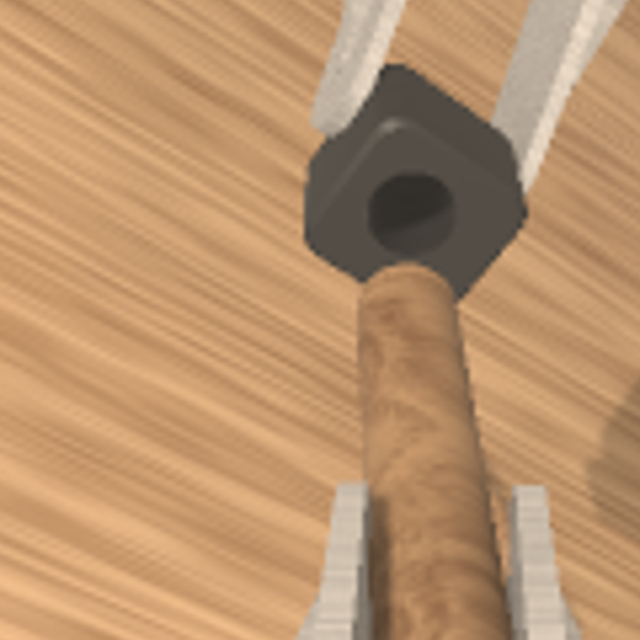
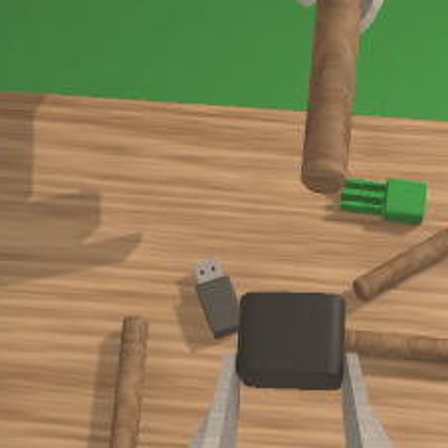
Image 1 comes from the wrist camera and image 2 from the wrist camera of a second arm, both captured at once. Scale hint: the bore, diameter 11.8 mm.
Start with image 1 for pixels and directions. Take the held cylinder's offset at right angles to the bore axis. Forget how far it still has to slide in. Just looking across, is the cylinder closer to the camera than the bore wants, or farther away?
closer
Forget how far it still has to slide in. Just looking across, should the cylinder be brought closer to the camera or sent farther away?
farther away
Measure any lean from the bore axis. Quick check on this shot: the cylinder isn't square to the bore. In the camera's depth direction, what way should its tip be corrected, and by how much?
Toward the camera, 5°
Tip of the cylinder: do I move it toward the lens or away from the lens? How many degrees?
Toward the lens, 5°
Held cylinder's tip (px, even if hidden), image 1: [406, 306]
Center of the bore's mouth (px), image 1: [411, 214]
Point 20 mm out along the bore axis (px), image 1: [419, 296]
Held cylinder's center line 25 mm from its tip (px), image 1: [418, 421]
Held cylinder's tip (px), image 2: [323, 185]
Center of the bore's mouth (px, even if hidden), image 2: [300, 306]
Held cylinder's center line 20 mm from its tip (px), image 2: [330, 106]
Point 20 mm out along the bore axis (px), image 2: [304, 226]
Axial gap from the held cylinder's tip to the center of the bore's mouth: 29.4 mm
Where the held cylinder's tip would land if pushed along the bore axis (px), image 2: [318, 303]
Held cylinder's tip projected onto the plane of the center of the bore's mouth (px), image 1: [396, 183]
